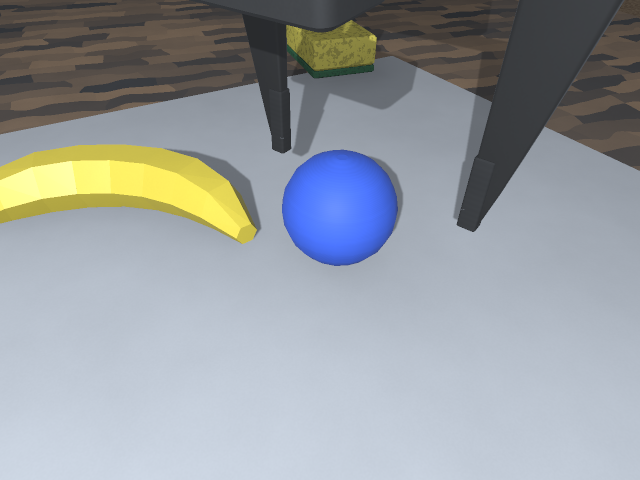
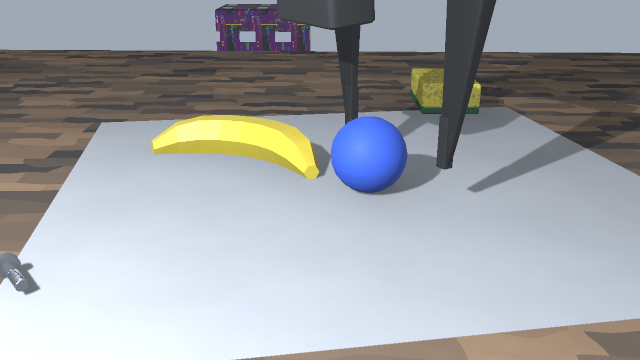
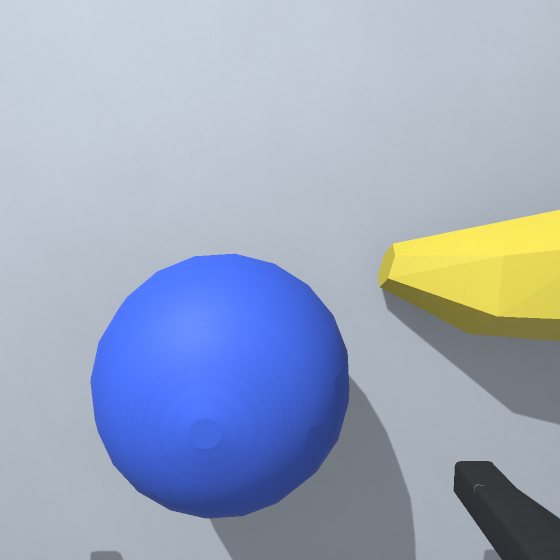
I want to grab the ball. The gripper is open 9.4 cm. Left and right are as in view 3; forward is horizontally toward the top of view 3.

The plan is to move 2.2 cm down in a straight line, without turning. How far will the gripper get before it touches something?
All the way
